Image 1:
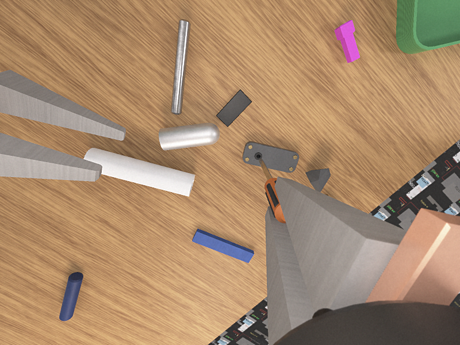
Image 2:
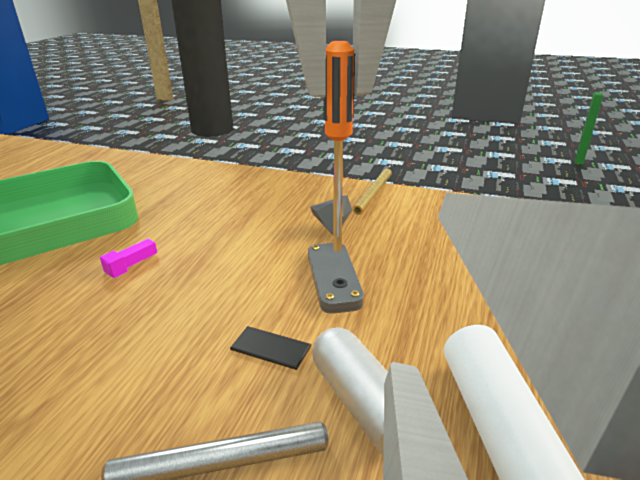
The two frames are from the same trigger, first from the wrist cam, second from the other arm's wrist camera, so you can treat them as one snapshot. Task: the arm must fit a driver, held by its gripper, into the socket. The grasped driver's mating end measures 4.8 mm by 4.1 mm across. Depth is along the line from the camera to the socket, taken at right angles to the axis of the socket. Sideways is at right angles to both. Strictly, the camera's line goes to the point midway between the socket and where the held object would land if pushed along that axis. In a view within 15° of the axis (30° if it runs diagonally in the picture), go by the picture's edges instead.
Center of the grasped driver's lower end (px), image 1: (260,160)
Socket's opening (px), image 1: (258,156)
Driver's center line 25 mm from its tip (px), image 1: (264,167)
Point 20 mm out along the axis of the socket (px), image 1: (260,161)
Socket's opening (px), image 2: (340,282)
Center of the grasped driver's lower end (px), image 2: (337,249)
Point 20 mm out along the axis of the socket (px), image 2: (340,254)
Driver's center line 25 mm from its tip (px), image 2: (337,211)
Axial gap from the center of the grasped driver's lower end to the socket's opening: 24 mm
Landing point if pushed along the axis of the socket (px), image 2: (337,283)
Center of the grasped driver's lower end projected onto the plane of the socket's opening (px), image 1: (258,154)

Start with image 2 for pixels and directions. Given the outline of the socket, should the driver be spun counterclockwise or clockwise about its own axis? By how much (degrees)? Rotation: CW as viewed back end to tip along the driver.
Unclear from this view: probably between 44 degrees clockwise and 6 degrees counterclockwise. I'd look again from closer, or from another side.

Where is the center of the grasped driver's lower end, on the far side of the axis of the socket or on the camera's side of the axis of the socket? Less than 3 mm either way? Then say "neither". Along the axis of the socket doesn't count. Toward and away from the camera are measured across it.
neither
